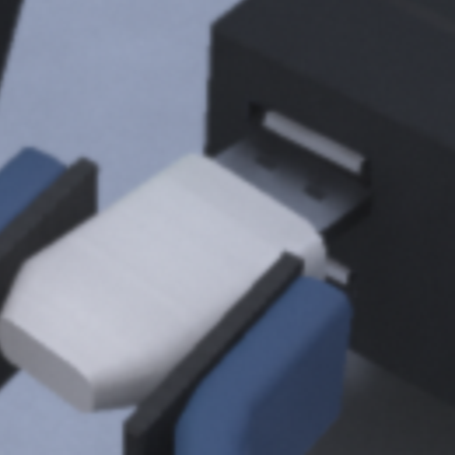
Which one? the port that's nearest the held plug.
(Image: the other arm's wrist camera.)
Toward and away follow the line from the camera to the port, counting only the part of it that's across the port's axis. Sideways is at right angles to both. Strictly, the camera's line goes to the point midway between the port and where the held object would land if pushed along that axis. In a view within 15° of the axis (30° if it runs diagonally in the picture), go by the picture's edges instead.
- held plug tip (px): (317, 175)
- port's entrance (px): (306, 148)
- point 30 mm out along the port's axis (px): (113, 315)
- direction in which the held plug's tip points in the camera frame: [0.71, -0.50, 0.50]
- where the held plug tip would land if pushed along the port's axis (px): (323, 170)

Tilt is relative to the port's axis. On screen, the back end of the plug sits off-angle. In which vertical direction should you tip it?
Down

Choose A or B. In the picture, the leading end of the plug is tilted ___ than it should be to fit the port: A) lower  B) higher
A

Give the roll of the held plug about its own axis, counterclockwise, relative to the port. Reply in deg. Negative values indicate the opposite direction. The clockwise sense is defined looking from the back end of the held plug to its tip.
0

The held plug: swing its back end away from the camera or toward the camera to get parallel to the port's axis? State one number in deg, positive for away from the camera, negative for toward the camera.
-3
